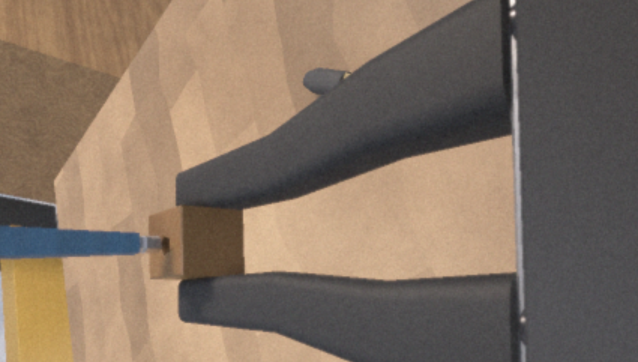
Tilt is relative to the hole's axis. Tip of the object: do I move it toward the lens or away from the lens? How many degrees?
Away from the lens, 13.5°

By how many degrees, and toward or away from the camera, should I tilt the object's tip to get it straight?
13.5 degrees, away from the camera.

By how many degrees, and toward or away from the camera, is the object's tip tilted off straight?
13.5 degrees, toward the camera.

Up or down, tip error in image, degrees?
Up 2.2°

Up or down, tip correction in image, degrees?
Down 2.2°

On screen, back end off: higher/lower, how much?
Lower, 2.2°

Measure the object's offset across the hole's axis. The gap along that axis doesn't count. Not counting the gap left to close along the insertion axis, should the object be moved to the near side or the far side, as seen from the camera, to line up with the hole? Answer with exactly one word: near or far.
far

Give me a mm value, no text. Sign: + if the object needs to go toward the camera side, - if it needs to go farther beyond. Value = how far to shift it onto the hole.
-1
